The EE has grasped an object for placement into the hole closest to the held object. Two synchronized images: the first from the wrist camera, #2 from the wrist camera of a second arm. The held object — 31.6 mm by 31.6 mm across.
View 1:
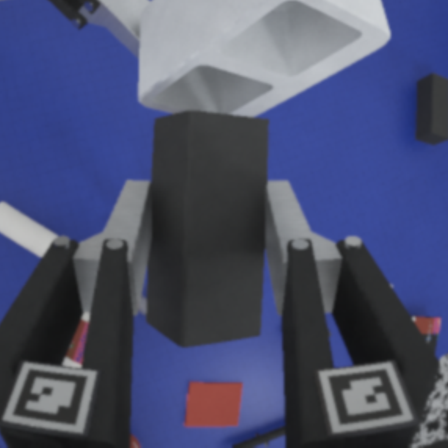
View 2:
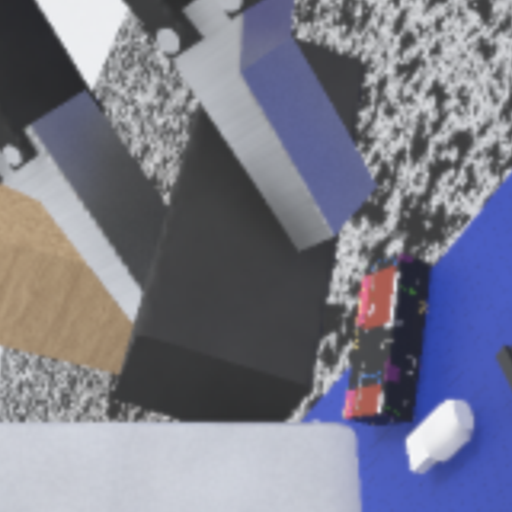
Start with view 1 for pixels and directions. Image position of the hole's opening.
[211, 94]
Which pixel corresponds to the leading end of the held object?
[209, 119]
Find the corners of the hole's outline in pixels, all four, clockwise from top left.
[148, 101], [200, 62], [277, 86], [221, 118]
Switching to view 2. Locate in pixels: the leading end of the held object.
[205, 394]
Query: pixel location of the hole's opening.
[211, 454]
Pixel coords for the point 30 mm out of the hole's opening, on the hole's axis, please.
[205, 302]
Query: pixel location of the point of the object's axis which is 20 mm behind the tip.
[228, 301]
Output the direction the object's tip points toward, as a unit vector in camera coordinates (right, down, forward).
[-0.27, 0.87, -0.41]
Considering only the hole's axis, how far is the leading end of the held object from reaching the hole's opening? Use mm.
11 mm
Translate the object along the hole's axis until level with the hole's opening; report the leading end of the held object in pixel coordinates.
[208, 451]
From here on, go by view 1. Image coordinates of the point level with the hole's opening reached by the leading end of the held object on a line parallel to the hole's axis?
[208, 92]
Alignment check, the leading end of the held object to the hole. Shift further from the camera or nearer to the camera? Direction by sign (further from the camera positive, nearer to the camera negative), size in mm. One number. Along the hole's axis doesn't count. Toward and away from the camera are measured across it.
2
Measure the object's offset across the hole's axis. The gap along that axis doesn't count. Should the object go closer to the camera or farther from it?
Farther
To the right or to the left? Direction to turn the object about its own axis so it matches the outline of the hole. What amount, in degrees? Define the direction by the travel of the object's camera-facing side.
7° right
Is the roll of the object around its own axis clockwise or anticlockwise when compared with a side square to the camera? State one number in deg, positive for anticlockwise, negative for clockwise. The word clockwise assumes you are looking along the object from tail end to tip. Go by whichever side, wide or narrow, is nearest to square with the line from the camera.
-29
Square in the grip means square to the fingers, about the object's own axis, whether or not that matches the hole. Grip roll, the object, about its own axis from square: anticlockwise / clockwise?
clockwise
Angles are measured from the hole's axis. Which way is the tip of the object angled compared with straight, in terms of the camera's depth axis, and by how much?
Toward the camera, 15°
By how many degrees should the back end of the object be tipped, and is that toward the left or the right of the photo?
6°, toward the right.
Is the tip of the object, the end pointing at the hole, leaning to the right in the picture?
Yes
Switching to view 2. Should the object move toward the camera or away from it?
away
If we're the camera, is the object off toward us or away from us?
toward us
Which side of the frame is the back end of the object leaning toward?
Right
